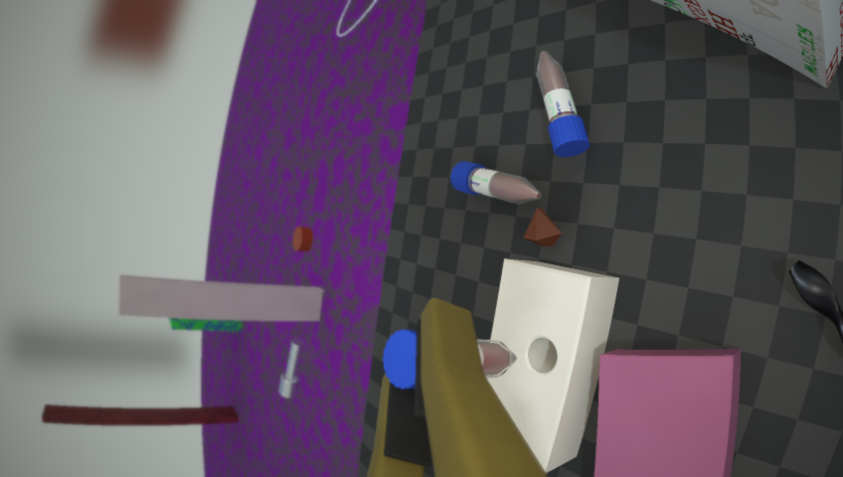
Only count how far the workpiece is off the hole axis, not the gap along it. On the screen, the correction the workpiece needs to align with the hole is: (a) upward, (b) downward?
(b) downward
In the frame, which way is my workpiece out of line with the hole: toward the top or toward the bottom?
top
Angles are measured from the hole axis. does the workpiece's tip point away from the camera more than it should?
yes
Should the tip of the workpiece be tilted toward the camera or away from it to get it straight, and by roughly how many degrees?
Toward the camera, 7.2°
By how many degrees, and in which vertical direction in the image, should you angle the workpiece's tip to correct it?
4.4° up
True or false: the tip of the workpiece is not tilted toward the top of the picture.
True
